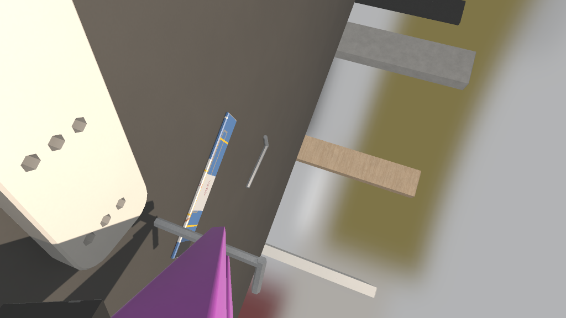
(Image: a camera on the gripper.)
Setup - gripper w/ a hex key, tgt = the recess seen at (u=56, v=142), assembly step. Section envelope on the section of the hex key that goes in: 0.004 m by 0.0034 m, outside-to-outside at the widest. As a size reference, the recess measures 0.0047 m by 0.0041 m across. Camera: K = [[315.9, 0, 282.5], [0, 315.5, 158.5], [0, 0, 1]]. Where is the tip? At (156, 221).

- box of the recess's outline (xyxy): [48, 134, 64, 151]
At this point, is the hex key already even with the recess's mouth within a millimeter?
no
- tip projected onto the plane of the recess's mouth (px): (150, 219)
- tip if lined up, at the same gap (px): (66, 146)
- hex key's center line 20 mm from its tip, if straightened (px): (198, 238)
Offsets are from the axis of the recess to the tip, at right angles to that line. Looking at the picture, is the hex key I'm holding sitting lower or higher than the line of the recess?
lower
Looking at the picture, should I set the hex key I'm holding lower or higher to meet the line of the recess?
higher
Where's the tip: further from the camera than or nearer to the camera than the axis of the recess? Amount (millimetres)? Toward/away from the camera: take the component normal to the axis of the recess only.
59.6 mm further
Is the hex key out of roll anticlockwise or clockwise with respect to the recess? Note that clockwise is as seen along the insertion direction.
clockwise
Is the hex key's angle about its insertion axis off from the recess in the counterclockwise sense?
No.
